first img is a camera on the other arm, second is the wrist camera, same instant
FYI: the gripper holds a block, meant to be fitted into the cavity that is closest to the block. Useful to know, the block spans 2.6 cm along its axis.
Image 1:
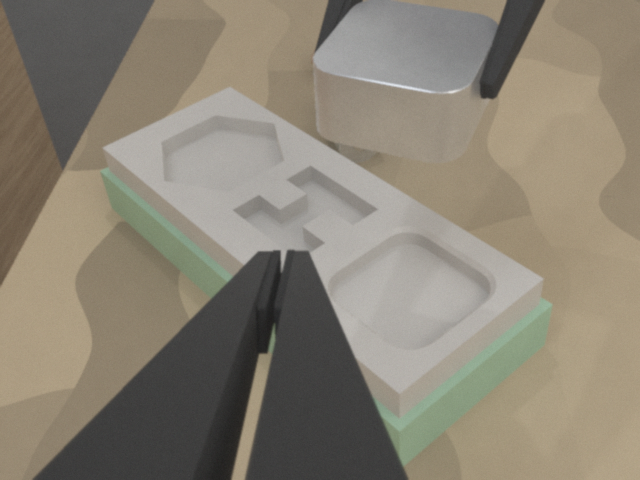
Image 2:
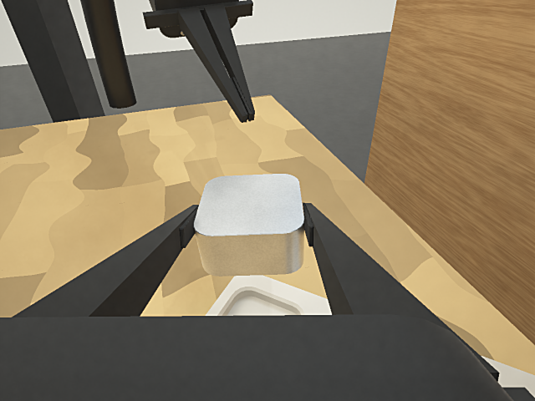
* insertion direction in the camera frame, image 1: [0.07, 0.74, 0.67]
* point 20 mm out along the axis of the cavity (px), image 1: (409, 246)
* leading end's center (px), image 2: (254, 239)
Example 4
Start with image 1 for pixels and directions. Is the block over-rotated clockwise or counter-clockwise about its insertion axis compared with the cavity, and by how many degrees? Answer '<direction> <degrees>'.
counter-clockwise 26
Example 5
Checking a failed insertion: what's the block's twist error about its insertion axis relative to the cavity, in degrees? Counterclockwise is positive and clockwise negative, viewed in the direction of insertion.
26°
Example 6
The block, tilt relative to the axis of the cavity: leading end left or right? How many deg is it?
1° left
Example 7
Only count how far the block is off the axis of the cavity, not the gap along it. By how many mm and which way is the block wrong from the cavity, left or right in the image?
2.0 mm left
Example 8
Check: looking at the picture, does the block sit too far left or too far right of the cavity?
Too far left
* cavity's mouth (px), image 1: (408, 282)
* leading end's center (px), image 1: (405, 110)
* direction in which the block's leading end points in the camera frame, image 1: [0.05, 0.72, 0.69]
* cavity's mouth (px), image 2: (256, 325)
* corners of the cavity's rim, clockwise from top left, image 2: (241, 284), (307, 309), (274, 379), (201, 343)
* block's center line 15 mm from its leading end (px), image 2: (252, 218)
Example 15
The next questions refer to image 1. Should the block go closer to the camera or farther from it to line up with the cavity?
Closer
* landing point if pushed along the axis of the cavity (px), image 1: (403, 278)
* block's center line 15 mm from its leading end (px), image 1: (406, 71)
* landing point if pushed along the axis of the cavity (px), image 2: (259, 327)
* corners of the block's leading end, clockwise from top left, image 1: (361, 61), (496, 85), (457, 169), (307, 136)
